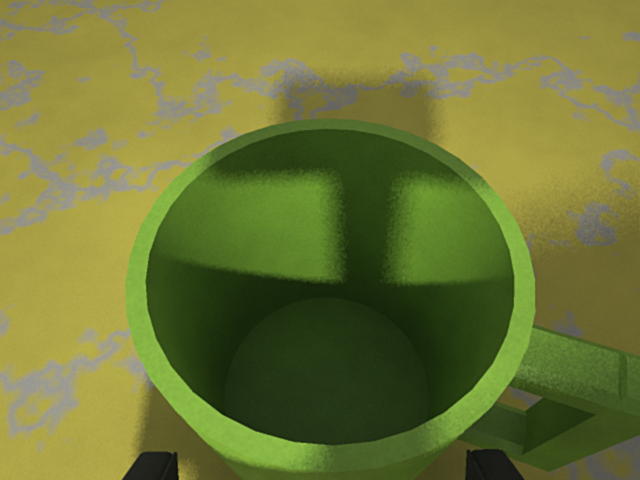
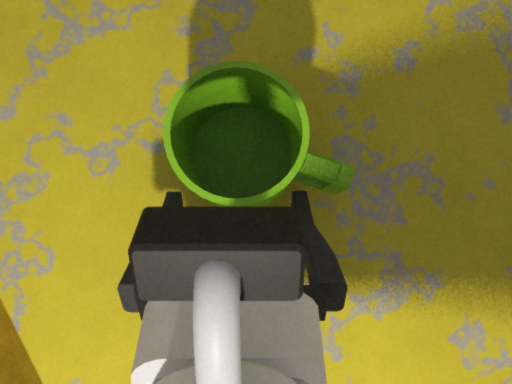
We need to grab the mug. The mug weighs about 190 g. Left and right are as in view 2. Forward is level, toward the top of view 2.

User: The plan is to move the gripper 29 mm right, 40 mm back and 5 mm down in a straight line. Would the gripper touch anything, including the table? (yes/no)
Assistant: no
